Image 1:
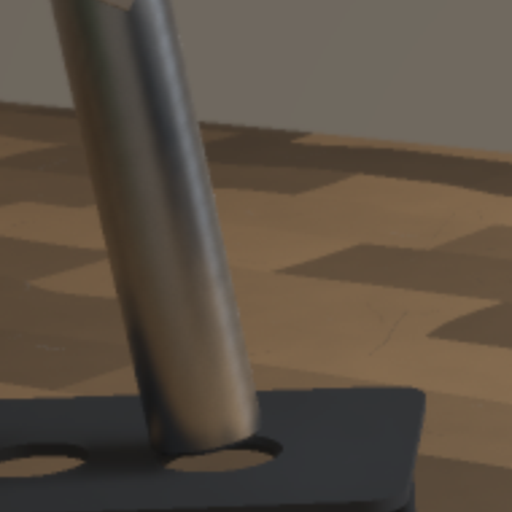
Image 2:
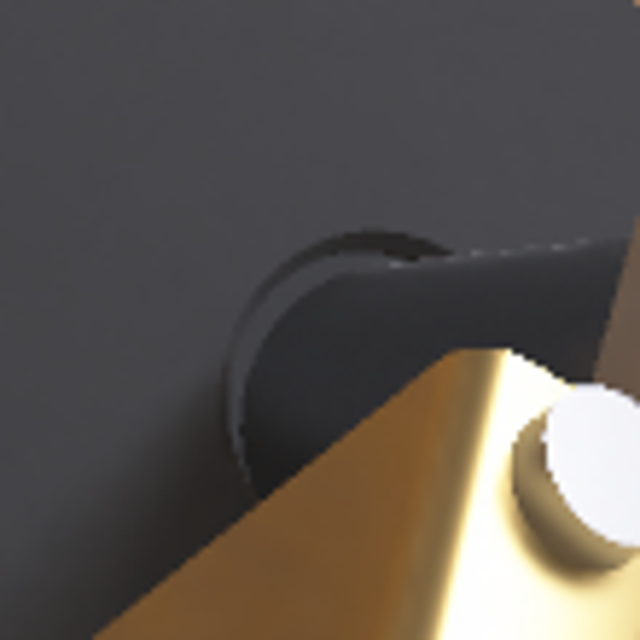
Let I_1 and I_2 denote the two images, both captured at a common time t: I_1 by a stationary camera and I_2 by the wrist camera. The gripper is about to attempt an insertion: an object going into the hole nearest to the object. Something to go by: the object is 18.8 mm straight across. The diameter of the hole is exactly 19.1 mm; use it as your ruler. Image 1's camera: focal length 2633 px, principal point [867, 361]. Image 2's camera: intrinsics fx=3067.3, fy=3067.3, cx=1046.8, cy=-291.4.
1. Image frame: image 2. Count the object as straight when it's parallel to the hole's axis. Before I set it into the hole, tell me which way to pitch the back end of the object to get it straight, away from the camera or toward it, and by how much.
Away from the camera by 6°
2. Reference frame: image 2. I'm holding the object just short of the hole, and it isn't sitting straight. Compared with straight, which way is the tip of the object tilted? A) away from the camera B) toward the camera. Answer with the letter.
A
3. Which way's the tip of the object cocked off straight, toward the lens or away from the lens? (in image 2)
Away
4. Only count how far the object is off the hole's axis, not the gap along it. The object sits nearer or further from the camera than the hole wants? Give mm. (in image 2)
Nearer, 1.1 mm.
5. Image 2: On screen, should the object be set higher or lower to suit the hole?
higher
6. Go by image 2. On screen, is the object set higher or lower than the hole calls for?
lower
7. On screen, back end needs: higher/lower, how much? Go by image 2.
Higher, 5°
